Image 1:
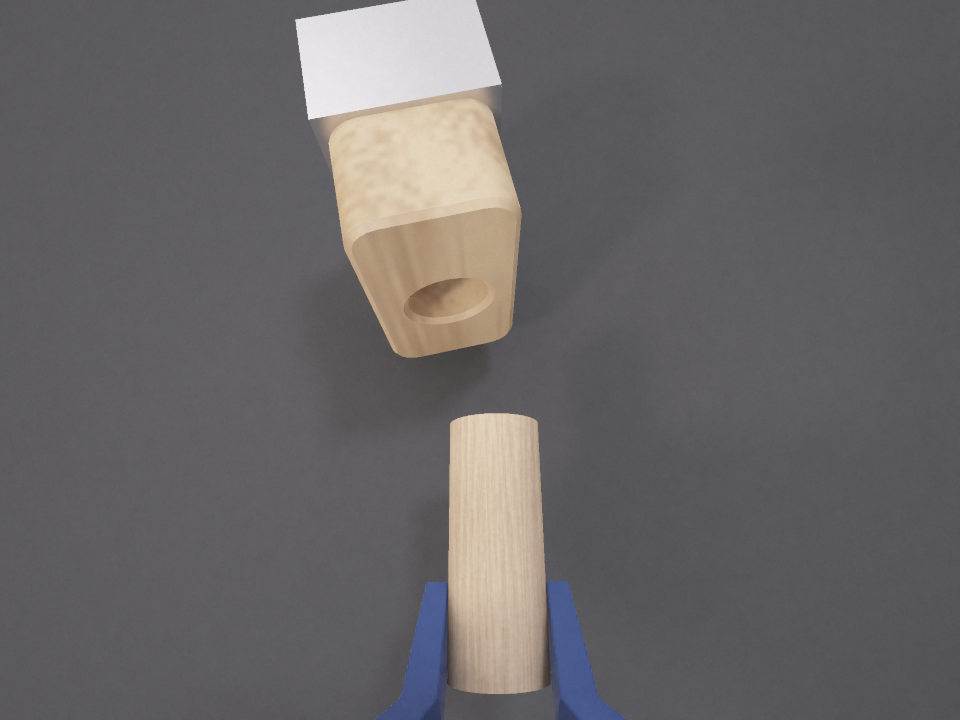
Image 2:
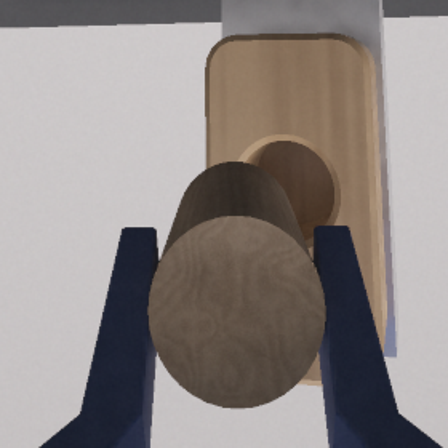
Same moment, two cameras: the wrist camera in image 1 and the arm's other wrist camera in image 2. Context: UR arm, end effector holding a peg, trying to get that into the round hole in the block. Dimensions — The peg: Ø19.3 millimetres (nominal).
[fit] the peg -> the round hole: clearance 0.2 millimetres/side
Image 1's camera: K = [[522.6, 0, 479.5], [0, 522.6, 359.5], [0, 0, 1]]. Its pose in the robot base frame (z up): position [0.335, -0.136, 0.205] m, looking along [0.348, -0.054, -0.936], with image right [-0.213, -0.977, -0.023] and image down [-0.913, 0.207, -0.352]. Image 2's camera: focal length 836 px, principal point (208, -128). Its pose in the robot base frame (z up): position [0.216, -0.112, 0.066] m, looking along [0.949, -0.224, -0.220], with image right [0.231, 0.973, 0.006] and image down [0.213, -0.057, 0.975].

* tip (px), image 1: (493, 424)
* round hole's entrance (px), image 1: (449, 302)
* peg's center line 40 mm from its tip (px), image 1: (497, 627)
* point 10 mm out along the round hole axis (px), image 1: (457, 340)
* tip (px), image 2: (234, 222)
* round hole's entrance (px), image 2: (284, 192)
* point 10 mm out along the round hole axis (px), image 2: (277, 200)
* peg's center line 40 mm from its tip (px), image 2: (236, 287)
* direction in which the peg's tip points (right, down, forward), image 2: [0.03, 0.21, 0.98]
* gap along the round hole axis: 32 mm
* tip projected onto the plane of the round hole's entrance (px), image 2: (266, 193)
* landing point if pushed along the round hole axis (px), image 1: (464, 299)
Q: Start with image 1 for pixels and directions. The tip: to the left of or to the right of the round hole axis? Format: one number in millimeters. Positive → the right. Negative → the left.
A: 4
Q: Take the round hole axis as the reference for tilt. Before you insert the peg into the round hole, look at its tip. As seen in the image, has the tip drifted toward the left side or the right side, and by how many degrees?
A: The right side, 12 degrees
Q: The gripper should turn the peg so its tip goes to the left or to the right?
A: So the tip goes to the left.
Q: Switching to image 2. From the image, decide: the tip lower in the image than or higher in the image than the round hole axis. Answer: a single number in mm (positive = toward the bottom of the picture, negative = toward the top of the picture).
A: 0
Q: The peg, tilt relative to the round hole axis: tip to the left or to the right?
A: left
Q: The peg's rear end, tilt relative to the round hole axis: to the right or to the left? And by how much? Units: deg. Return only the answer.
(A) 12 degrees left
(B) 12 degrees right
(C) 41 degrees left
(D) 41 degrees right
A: B
